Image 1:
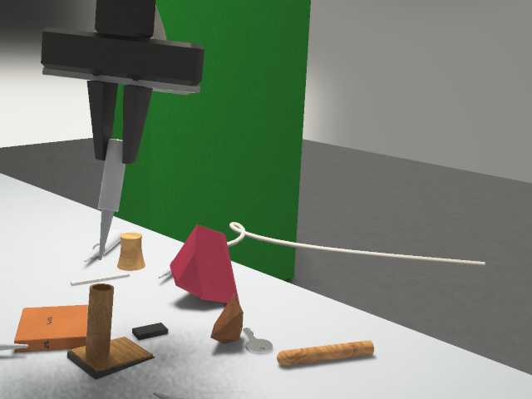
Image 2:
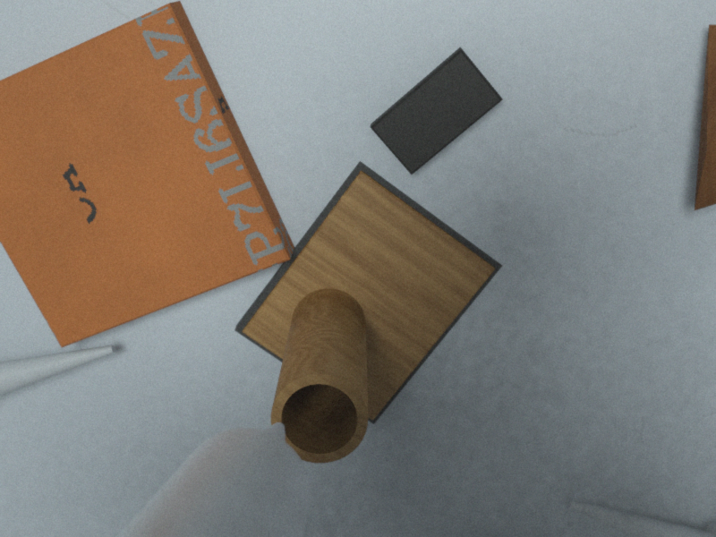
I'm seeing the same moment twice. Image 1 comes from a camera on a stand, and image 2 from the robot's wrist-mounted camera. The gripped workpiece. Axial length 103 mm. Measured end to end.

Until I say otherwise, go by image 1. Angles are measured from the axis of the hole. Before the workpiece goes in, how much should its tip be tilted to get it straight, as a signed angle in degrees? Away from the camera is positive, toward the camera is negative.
+14°

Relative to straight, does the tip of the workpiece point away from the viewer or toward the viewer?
toward

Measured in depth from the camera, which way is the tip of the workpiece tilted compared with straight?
Toward the camera

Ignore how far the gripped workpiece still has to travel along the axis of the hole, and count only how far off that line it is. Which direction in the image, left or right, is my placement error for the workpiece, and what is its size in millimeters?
Left, 3 mm

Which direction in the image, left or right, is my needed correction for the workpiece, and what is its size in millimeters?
Right, 3 mm

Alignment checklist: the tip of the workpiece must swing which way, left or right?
right

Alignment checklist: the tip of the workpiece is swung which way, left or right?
left

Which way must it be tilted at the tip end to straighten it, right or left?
right

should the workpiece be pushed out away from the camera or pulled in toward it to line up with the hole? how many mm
pulled in toward the camera, 10 mm

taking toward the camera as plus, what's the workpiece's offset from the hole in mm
-10 mm
